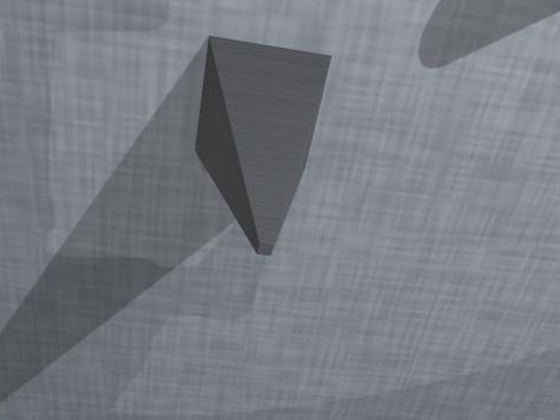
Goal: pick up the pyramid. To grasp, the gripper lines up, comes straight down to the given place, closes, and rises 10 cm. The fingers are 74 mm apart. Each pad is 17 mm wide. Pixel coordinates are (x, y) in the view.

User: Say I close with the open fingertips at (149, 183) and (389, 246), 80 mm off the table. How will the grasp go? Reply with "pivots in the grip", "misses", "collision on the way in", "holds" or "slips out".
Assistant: holds
